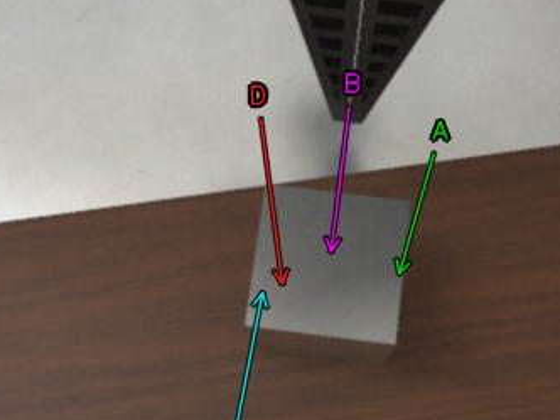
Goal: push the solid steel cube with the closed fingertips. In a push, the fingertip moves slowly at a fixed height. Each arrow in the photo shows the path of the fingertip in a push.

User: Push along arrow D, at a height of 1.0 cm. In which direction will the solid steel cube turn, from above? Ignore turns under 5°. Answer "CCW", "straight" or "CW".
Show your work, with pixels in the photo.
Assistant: The push goes from [260, 118] to [282, 283].
In the photo, it goes mostly down.
The center of mass is at [326, 281]. Projected to the push's height, it's at [325, 289].
The push's line passes left of the center of mass.
Pushing down, left of the center of mass, turns it counterclockwise.
Answer: CCW
